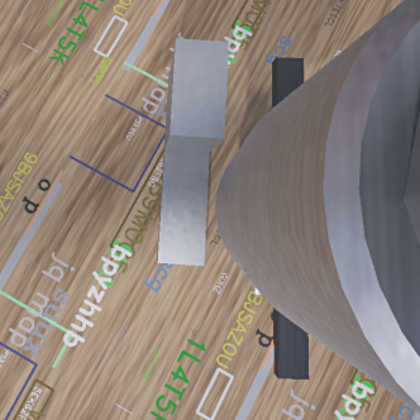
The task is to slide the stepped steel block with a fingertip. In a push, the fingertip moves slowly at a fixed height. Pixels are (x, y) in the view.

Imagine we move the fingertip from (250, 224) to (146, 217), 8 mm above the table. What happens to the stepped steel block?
It slides, and turns clockwise by about 40° (seen from above).
